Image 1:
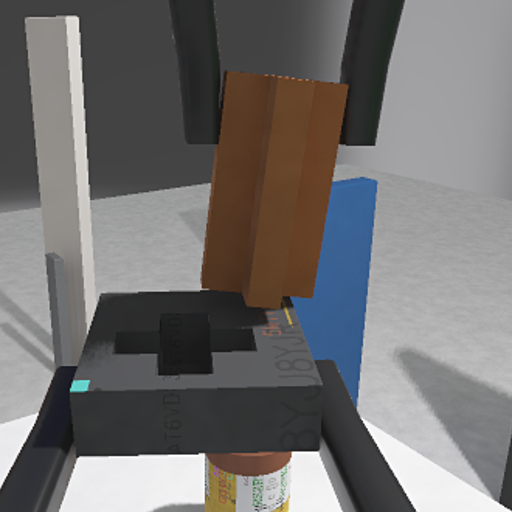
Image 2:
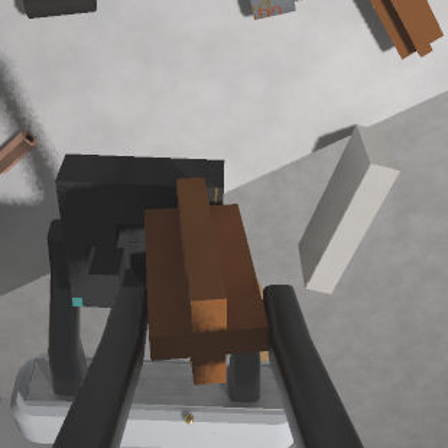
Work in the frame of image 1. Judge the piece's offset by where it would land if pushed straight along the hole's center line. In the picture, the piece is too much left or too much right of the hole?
Too much right

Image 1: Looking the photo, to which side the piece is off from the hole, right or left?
Right

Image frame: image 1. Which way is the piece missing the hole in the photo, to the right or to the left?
It's missing it to the right.

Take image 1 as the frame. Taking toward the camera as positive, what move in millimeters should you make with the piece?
25.7 mm

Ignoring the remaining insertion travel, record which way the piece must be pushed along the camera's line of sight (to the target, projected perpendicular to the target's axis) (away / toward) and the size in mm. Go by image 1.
Toward, 25.7 mm

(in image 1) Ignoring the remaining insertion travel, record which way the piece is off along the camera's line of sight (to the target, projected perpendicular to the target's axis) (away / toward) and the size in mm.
Away, 25.7 mm

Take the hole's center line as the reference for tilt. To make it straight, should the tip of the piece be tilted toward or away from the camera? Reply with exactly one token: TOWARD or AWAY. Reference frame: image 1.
AWAY

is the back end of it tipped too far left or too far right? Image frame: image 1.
right

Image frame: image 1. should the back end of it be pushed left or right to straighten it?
left
